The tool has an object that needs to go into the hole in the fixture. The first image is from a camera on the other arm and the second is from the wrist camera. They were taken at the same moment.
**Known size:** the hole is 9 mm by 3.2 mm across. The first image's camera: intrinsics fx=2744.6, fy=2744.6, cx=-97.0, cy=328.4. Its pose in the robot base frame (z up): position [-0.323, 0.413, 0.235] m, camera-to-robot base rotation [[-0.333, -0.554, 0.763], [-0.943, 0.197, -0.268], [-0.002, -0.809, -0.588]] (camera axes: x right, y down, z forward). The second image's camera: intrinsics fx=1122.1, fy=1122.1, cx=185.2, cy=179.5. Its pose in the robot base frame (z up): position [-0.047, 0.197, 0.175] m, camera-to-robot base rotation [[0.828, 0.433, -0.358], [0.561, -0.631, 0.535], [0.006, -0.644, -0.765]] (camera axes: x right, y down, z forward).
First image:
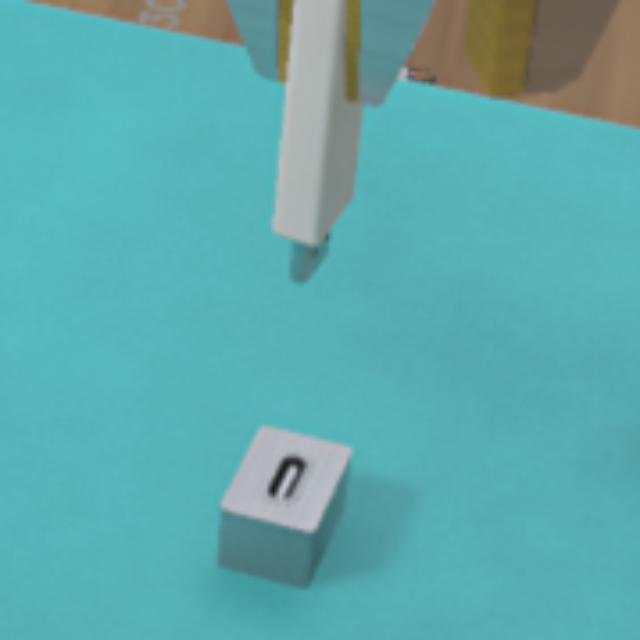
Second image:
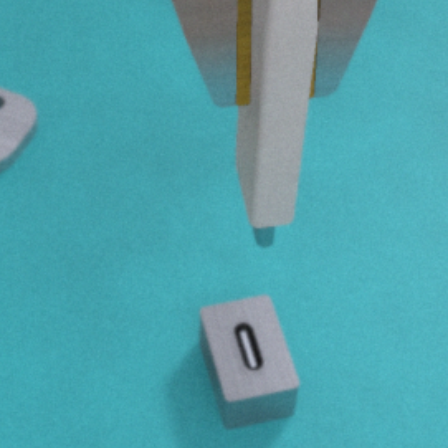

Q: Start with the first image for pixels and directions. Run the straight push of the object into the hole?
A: Not yet. Turn the object 5° counterclockwise, as seen from its upper end. Then push it straight in.
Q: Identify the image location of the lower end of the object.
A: [308, 266]
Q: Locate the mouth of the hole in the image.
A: [287, 477]
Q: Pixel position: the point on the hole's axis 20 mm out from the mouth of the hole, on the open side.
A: [300, 347]
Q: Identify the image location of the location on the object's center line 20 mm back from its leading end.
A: [323, 119]
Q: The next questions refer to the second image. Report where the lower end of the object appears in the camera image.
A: [260, 224]
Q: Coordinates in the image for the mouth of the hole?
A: [248, 346]
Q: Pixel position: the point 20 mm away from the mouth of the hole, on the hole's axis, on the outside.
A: [255, 273]
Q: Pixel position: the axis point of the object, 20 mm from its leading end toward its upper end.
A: [269, 125]
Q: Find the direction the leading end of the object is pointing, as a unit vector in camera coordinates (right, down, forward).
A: [-0.01, 0.64, 0.77]
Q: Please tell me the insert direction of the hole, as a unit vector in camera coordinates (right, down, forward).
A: [-0.01, 0.64, 0.77]
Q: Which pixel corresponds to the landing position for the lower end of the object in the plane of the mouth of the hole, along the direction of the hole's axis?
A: [249, 346]
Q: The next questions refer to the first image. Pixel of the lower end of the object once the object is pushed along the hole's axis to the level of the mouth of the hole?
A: [286, 477]
